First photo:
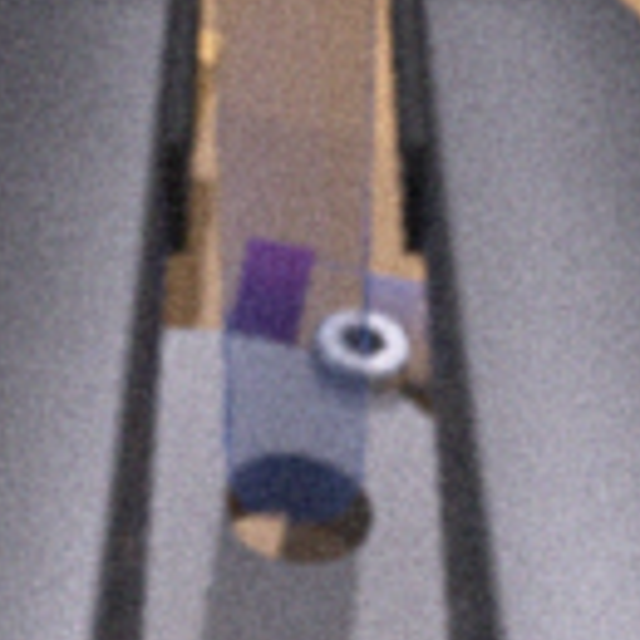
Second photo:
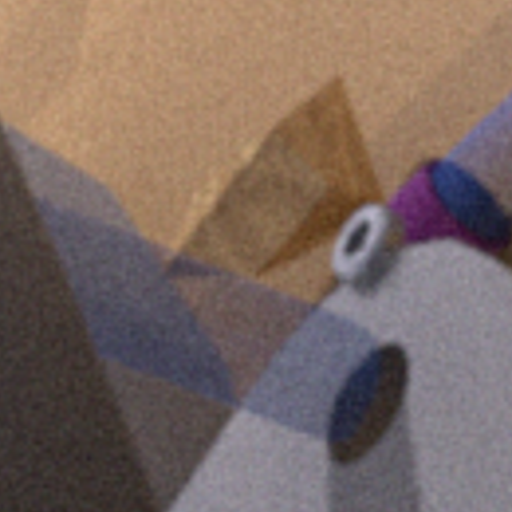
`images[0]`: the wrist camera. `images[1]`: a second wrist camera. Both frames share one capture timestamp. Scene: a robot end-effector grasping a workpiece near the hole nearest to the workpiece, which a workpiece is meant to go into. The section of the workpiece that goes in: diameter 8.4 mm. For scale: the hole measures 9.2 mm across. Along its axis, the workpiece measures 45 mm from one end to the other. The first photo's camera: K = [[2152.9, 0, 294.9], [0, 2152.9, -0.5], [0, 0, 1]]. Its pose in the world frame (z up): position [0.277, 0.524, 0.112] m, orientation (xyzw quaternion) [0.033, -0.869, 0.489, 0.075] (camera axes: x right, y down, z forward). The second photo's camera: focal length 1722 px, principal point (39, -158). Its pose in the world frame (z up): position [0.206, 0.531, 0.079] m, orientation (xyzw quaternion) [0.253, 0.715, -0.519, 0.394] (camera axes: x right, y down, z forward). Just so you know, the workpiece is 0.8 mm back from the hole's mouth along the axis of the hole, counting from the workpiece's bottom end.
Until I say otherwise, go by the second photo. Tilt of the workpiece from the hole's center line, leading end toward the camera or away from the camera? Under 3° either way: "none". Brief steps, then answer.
If it were straight, the workpiece would be seen about 64° from end-on
It's seen about 66° from end-on
Its back end leans 66 - 64 = 2° away from the camera, so its leading end points toward the camera
Final answer: none

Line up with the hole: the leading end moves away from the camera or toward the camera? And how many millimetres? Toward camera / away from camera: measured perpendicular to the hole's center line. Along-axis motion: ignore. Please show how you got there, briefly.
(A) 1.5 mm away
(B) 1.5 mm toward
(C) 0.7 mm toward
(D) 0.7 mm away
The second photo: leading end at (352, 386), hole at (367, 402)
The first photo: leading end at (295, 478), hole at (299, 506)
Let g be the gap along the axis, d the offset away from the second photo's camera, and s the offset downward in the second photo
s ≈ -0.4 mm
In the second photo it looks 1.4 mm out along the axis: 0.89 g + 0.45 d = 1.4
In the first photo it looks -0.6 mm across the axis (right is positive): -0.61 d - 0.79 s = -0.6
Solving: g = 0.8 mm, d = 1.5 mm
Final answer: B

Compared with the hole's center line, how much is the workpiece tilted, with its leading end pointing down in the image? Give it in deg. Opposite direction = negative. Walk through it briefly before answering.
Leading end at (352, 386)
20 mm back along its center line: (98, 286)
If it were straight, that would be at (121, 242)
The difference has a component of 49.7 px down in the image
At about 14.7 px/mm, that's 49.7 / 14.7 = 3.4 mm
Its back end leans asin(3.4 / 20) = 10° that way, so its leading end points up in the image
Final answer: -10
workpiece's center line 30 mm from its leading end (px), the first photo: (295, 79)
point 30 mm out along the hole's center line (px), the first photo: (391, 97)
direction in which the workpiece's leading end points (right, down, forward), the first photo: [0.00, 0.83, 0.56]
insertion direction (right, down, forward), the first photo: [-0.16, 0.84, 0.51]
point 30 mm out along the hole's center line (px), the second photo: (12, 182)
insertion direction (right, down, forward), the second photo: [0.83, 0.54, 0.15]
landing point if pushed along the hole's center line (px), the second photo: (361, 391)
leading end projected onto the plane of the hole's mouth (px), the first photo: (293, 487)
